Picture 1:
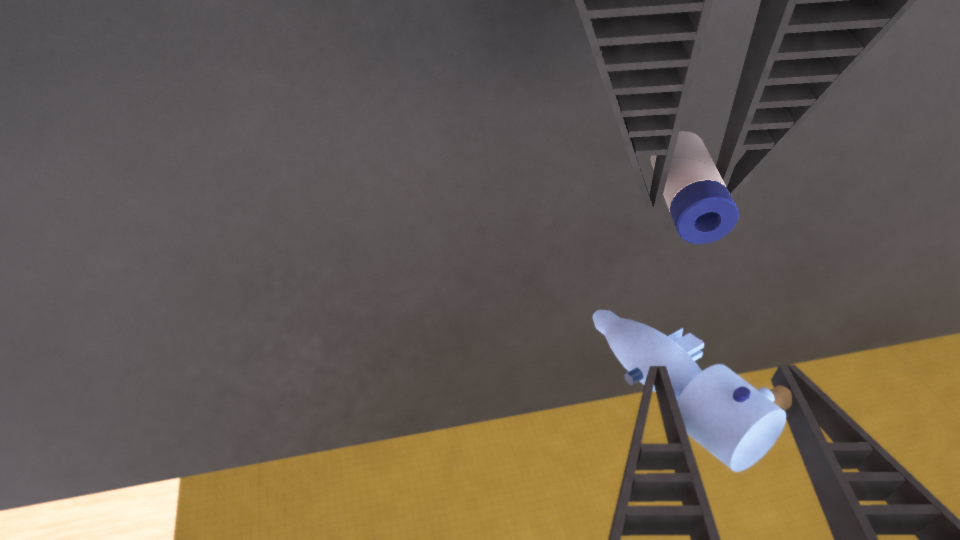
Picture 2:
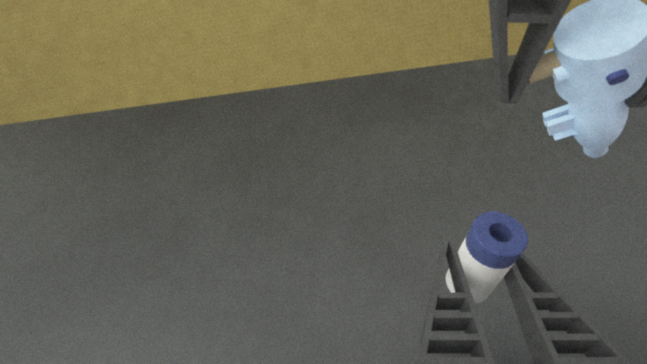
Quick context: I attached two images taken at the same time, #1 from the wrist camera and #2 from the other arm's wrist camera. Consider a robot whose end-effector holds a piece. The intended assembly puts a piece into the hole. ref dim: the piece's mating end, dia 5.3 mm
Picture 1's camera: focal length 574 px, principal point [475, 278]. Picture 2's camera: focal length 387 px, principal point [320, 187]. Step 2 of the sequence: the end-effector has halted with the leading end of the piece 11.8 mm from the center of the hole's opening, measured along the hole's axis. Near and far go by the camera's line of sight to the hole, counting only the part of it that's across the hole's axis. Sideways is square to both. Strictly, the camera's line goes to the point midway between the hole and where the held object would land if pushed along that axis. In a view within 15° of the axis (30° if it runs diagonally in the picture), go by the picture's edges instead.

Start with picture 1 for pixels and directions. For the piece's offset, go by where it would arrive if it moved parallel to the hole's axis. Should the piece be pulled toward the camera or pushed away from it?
pulled

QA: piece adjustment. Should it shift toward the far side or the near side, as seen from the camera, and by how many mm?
Near side, 7.2 mm

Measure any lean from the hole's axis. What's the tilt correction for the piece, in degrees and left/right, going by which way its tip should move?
32° right

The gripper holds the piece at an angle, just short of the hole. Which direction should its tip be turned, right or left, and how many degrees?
Right, 32 degrees

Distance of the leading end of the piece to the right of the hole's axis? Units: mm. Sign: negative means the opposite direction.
-29.5

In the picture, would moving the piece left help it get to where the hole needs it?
No
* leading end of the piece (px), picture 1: [597, 315]
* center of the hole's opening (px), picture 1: [707, 222]
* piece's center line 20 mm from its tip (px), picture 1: [659, 363]
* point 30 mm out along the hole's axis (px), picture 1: [752, 322]
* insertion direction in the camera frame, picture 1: [0.01, -0.70, 0.71]
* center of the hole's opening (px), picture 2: [500, 232]
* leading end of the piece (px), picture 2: [595, 153]
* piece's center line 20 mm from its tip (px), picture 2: [597, 108]
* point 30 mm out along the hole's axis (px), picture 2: [555, 147]
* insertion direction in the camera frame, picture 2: [0.00, 0.64, 0.77]
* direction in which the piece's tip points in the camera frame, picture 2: [0.51, 0.43, 0.74]
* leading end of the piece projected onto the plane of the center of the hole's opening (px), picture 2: [572, 182]
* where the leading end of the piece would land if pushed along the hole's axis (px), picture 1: [590, 279]

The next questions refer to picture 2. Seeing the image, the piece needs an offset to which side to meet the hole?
The left

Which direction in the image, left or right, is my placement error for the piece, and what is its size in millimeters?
Right, 7.2 mm
